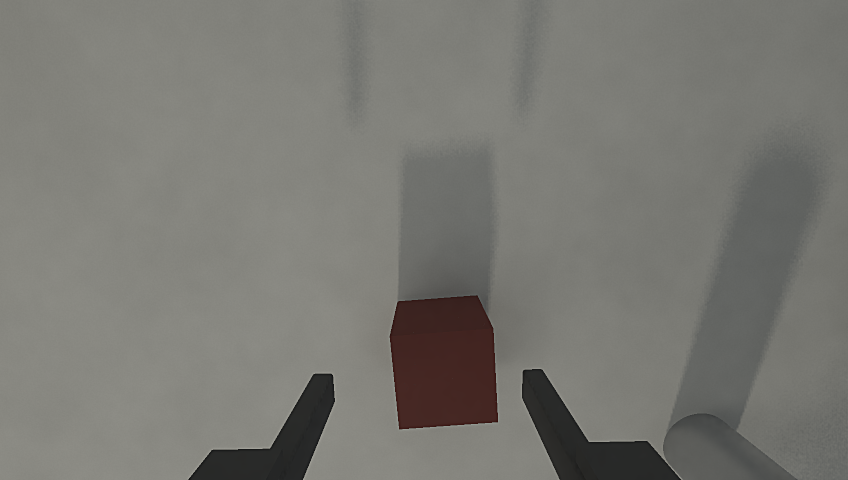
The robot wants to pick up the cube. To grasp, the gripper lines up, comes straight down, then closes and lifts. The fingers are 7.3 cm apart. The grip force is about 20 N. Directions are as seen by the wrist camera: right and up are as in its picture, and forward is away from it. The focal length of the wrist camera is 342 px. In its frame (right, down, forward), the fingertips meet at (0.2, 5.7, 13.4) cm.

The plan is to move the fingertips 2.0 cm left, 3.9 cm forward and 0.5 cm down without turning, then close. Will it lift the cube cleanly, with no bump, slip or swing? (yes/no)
no
